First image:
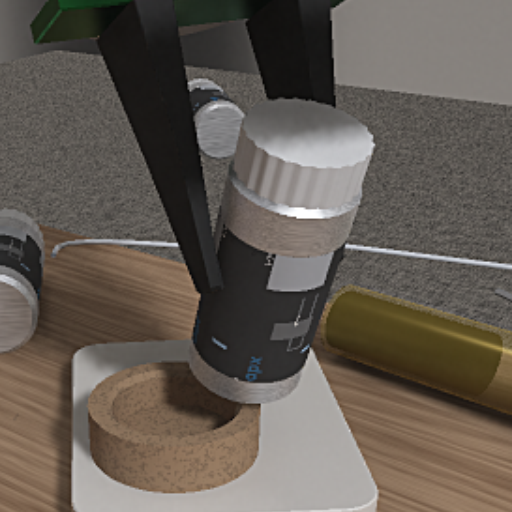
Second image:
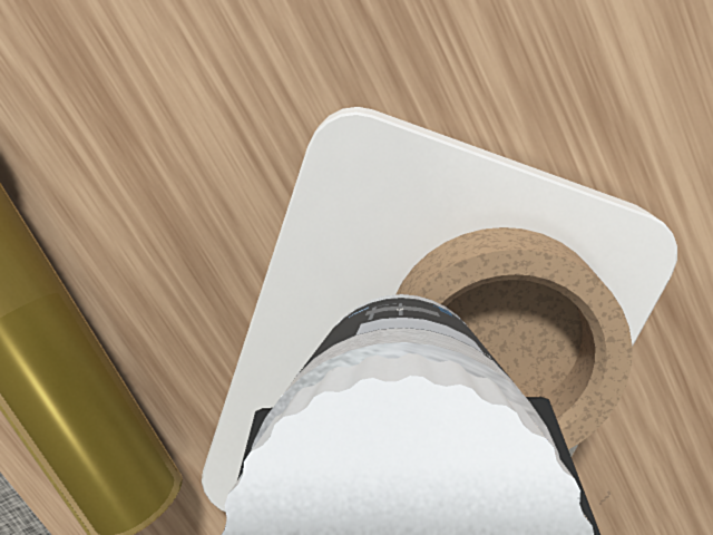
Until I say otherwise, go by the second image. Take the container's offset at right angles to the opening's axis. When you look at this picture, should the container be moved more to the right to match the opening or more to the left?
right
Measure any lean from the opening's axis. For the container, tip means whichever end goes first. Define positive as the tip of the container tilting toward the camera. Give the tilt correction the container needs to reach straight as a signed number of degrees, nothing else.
17.6
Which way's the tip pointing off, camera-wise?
Away from the camera.
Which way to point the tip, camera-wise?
Toward the camera.
